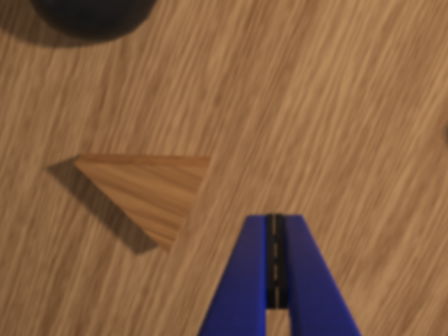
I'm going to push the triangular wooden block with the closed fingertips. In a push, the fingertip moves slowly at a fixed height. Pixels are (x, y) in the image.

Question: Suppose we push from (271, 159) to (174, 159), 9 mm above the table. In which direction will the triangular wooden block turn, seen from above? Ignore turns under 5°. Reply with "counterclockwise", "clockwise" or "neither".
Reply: counterclockwise
